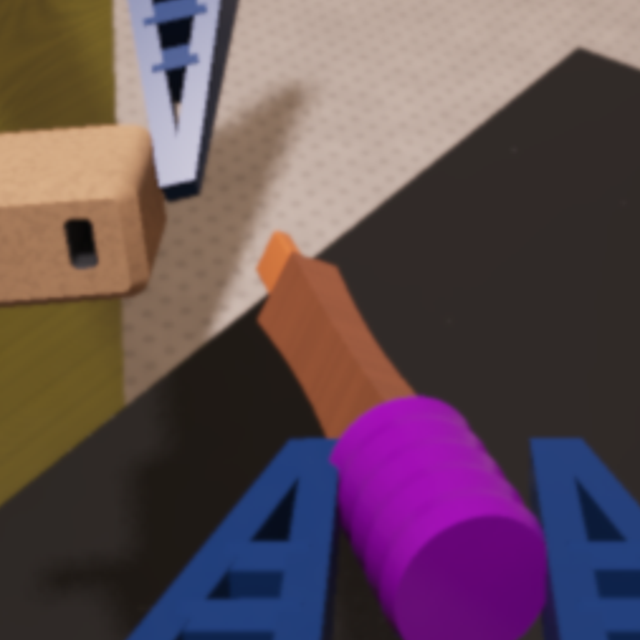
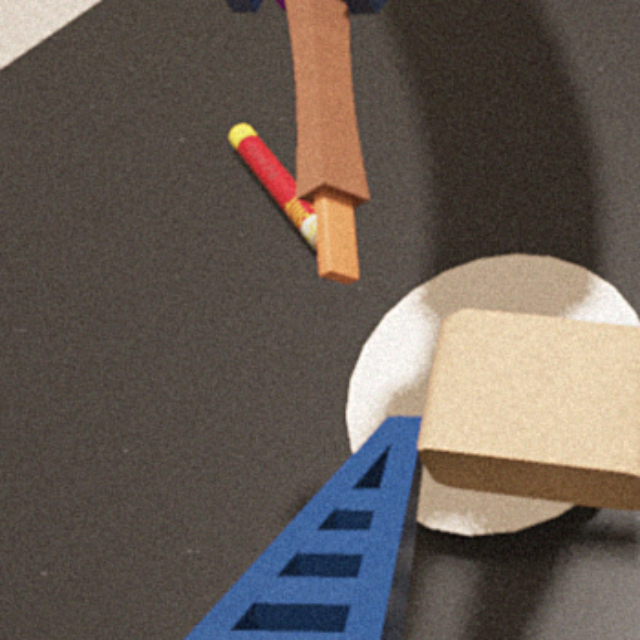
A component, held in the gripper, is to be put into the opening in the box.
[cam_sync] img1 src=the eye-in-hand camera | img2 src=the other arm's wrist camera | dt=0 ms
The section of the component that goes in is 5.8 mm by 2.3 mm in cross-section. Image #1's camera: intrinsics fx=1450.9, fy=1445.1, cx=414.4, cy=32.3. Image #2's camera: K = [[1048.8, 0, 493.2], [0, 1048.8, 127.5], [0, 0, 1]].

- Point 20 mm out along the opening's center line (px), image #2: (526, 199)
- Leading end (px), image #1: (272, 252)

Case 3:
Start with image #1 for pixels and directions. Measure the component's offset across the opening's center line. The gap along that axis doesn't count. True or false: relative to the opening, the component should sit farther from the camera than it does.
True

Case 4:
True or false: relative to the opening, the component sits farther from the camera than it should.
False
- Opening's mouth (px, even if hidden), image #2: (505, 330)
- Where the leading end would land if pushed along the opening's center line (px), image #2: (329, 314)
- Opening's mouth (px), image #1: (81, 243)

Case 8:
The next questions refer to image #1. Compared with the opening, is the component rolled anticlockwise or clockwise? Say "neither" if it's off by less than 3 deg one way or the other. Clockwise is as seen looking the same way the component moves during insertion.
Clockwise
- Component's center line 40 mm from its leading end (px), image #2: (321, 47)
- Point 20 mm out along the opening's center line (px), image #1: (47, 326)
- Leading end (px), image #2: (339, 277)

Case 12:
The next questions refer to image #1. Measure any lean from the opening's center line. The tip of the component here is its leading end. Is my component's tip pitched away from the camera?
Yes.

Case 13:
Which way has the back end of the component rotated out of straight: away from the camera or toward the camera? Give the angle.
Toward the camera, 10°
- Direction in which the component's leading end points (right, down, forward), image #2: [0.15, 0.84, -0.52]
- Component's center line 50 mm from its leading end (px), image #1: (397, 460)

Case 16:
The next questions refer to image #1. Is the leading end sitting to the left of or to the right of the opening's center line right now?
Right

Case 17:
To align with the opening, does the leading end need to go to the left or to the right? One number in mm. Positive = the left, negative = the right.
+23.0

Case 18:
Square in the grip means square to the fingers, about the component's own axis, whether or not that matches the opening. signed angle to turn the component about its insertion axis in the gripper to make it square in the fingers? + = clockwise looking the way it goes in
-28°

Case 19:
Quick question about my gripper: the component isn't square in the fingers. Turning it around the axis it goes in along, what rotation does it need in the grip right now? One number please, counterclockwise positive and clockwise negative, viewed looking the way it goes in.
28°
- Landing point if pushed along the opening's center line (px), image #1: (275, 231)

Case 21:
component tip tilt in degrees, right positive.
-15
